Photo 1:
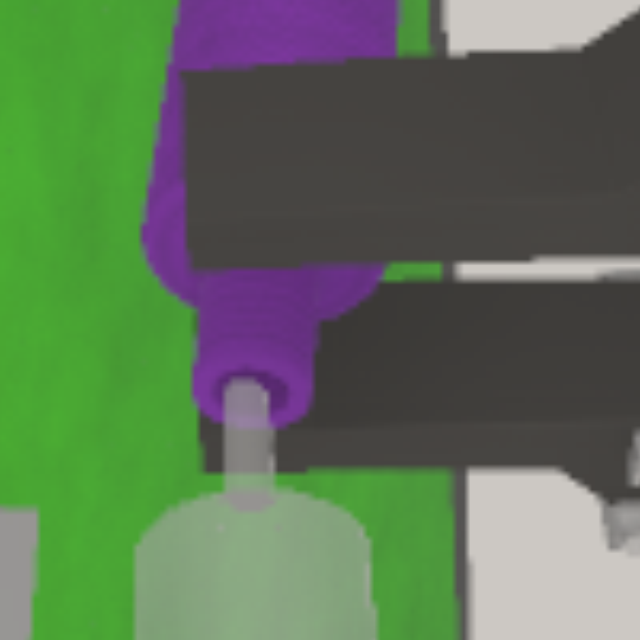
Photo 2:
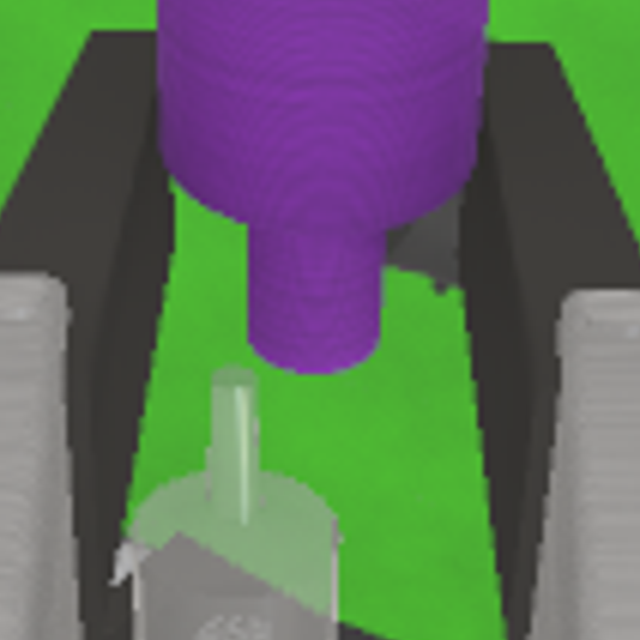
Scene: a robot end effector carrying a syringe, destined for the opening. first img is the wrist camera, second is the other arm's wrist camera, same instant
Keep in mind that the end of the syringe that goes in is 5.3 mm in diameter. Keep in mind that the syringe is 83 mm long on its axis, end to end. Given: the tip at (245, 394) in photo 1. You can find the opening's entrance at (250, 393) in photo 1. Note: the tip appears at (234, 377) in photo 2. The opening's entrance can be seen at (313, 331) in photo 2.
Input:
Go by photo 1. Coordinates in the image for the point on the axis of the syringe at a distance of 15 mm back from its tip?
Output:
(251, 522)

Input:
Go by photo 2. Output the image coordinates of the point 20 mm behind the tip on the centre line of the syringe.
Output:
(235, 542)

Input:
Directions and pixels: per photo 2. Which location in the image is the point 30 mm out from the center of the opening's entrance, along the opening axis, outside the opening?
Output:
(306, 557)

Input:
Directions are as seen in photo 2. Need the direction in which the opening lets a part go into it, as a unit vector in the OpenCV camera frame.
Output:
[0.02, -0.85, -0.52]

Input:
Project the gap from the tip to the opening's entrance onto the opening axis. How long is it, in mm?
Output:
6 mm

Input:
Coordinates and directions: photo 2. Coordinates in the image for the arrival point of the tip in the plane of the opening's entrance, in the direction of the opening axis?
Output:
(233, 329)

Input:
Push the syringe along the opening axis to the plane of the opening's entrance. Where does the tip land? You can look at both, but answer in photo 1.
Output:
(249, 347)

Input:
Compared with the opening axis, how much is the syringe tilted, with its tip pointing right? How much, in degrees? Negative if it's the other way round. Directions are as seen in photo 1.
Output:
-6

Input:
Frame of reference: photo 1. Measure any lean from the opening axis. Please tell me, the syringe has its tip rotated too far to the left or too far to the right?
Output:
Too far to the left.

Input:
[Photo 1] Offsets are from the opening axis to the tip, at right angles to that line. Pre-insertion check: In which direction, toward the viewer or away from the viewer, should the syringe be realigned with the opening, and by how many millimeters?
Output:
Away from the viewer, 7 mm

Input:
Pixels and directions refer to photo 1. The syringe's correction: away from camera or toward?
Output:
Away from the camera.
